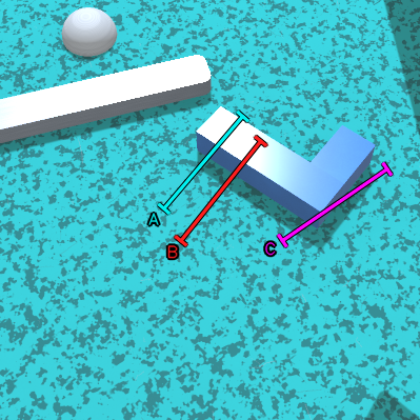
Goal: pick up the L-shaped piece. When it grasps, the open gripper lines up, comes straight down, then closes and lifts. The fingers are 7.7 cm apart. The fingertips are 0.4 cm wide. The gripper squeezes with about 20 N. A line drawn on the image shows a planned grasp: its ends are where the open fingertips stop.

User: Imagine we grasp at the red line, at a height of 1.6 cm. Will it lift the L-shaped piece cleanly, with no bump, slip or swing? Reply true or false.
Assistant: false
